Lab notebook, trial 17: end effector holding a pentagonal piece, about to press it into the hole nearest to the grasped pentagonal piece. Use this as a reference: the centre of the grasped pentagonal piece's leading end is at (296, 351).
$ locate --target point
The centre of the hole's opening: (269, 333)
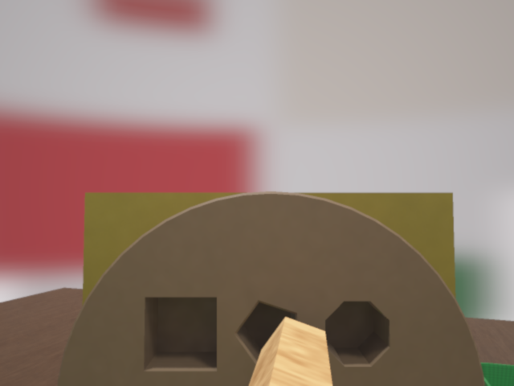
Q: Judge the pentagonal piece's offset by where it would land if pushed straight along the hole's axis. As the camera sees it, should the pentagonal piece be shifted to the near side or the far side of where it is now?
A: the near side
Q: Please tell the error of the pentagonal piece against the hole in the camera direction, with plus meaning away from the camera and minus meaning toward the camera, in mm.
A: +5 mm
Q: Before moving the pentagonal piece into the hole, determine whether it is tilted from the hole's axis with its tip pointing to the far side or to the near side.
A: Far side
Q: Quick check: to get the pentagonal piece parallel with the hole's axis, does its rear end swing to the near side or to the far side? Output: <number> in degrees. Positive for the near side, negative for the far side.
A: -2
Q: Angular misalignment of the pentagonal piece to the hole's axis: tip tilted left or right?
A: Right
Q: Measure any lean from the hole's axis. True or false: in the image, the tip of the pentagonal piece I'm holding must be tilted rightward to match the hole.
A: False
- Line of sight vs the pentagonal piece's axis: 19°
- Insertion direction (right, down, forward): [0.00, 0.05, 1.00]
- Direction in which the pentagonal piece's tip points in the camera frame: [0.13, 0.06, 0.99]
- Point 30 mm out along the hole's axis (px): (271, 357)
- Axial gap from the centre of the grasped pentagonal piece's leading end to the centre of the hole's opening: 15 mm
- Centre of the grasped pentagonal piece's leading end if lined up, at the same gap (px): (270, 344)
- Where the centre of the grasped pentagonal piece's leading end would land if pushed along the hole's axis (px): (293, 339)
